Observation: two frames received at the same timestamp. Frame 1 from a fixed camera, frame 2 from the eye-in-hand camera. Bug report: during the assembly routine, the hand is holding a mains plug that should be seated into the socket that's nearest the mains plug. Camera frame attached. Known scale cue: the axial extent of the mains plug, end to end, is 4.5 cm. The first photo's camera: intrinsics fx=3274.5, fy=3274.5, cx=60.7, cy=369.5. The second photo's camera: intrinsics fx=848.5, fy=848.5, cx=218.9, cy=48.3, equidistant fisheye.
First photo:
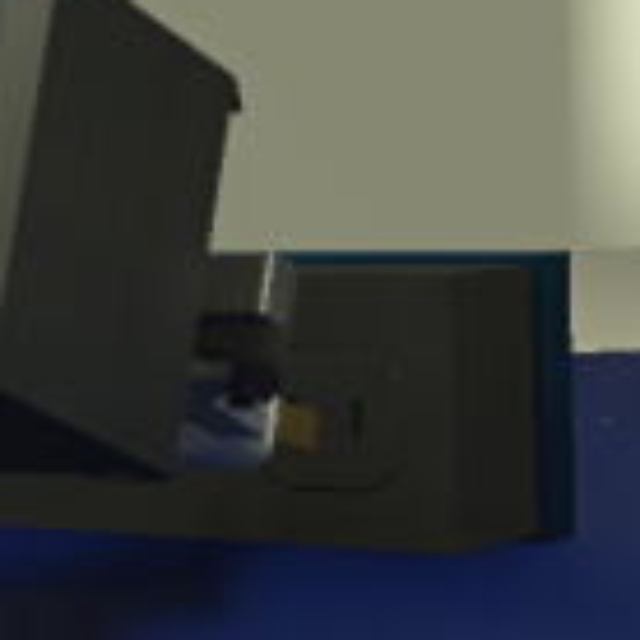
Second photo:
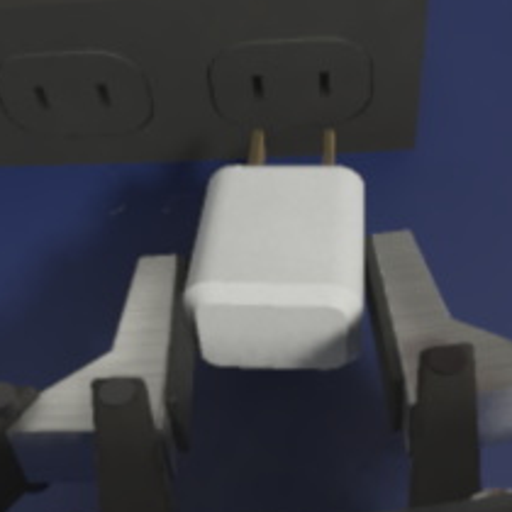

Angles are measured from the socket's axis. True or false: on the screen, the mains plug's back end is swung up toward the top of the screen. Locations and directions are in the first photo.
True
